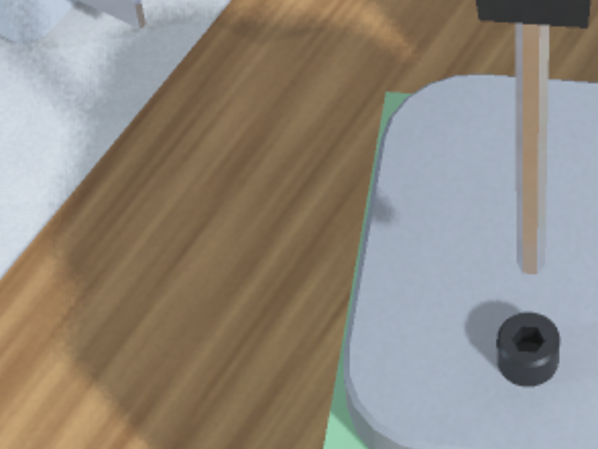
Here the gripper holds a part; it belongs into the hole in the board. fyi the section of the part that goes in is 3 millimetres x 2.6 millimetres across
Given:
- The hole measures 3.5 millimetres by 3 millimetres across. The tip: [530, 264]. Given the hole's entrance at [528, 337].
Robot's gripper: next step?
It's lined up and straight, so slide it straight in.

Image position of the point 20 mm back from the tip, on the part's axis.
[531, 151]

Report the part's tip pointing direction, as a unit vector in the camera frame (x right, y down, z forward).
[-0.02, 0.68, 0.74]

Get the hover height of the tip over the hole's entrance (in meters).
0.0147

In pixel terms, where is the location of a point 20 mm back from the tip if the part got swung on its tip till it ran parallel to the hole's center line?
[532, 151]

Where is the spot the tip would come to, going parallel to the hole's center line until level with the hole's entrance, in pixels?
[529, 337]
